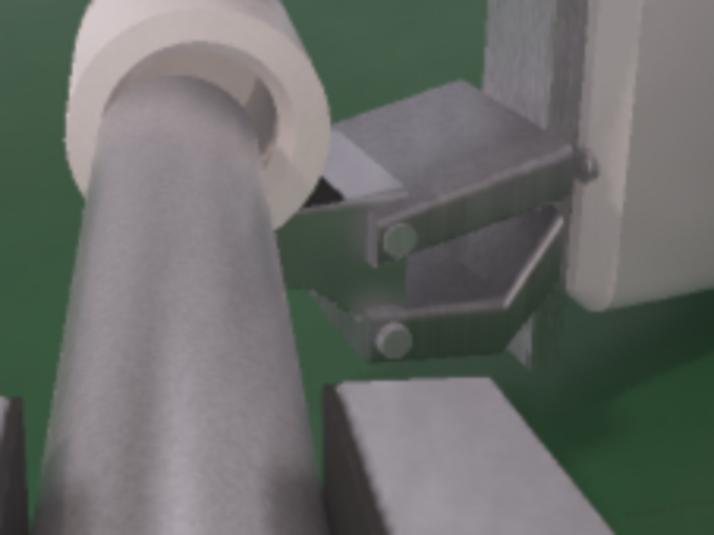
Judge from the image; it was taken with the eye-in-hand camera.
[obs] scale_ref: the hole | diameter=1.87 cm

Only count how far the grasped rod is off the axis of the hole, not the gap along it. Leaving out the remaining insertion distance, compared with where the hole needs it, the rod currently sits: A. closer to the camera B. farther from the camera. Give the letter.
B
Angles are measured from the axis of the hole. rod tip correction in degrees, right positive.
-2
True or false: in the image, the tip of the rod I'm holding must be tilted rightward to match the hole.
False
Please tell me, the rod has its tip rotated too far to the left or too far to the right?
Too far to the right.
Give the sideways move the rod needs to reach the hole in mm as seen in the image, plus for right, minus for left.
+2.7 mm
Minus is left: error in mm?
-2.7 mm
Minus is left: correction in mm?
2.7 mm
